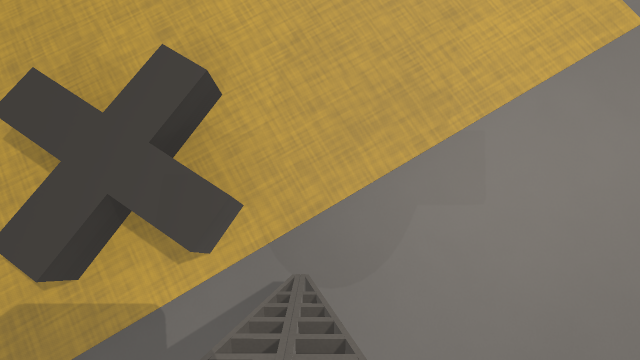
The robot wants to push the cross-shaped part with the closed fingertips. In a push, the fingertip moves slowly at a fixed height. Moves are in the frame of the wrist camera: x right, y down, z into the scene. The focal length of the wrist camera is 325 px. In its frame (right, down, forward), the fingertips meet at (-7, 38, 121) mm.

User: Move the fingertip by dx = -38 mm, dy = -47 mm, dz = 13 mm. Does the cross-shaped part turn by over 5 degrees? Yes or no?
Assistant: Yes
